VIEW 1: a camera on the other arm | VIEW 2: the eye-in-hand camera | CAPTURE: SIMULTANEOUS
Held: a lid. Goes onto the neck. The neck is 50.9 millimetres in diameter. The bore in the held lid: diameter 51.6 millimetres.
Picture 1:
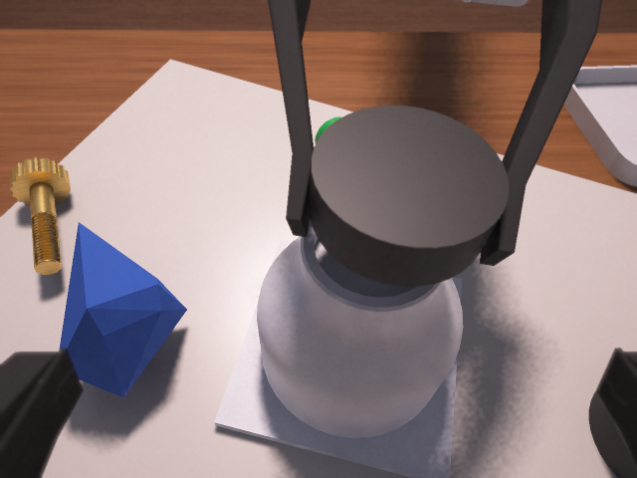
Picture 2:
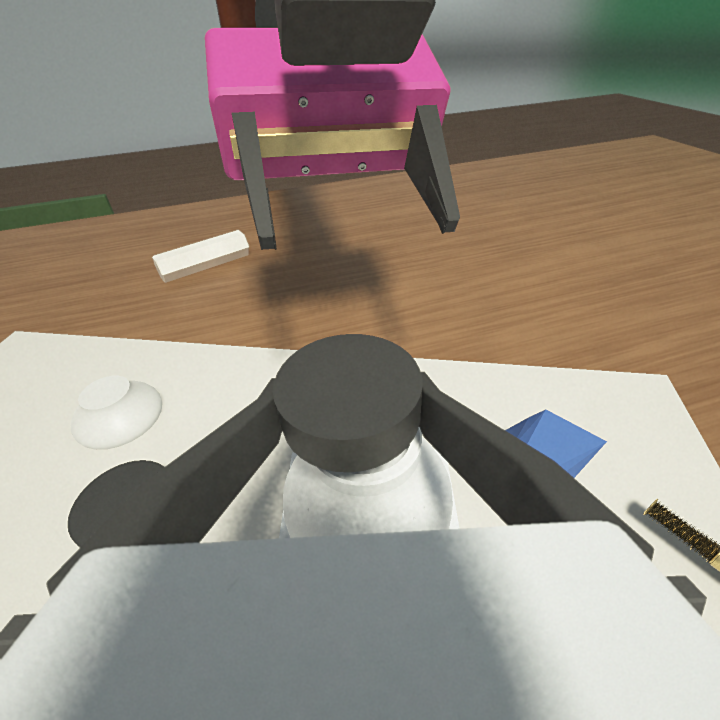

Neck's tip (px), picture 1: (374,243)
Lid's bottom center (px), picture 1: (397,210)
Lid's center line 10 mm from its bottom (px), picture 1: (403,189)
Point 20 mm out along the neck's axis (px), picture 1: (383,205)
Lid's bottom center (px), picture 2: (350,413)
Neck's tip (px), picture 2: (363,433)
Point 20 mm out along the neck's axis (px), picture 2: (362,401)
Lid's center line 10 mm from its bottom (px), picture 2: (349,396)
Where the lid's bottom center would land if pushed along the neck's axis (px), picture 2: (352,438)
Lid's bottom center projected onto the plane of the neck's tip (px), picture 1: (389,240)
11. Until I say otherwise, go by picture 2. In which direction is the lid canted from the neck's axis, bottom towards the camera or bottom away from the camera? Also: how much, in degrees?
0°
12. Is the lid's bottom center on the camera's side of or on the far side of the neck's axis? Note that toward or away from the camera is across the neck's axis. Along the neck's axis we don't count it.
Camera's side
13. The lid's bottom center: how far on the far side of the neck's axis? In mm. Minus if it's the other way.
-2
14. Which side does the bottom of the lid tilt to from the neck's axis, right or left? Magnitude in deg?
1° right
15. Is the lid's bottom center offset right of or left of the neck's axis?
Left
